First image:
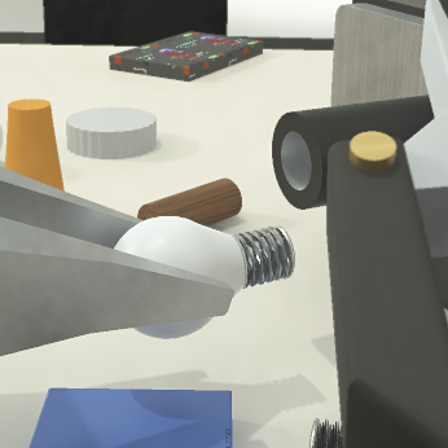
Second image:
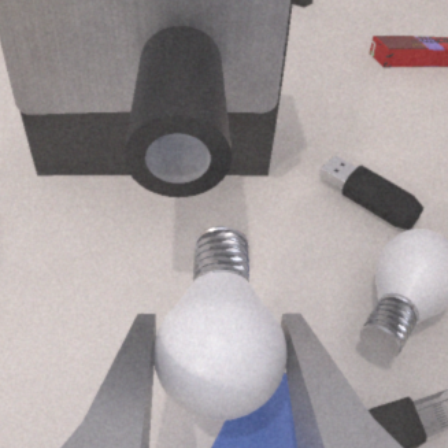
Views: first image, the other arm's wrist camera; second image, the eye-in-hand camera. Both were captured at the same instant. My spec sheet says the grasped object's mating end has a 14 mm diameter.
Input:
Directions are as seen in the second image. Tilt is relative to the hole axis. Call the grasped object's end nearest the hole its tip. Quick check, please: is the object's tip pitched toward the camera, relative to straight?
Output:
Yes
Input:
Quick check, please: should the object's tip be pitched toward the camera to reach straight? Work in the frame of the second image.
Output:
No
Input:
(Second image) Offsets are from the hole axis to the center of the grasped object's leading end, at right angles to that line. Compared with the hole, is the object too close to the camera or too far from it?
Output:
Too far
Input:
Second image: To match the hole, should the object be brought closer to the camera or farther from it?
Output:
Closer
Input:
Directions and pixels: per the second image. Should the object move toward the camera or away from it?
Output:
toward
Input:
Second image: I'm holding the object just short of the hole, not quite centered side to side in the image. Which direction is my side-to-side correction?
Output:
Leftward.
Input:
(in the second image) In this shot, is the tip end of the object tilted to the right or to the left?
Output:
It's tilted to the right.
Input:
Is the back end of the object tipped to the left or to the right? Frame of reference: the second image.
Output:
left
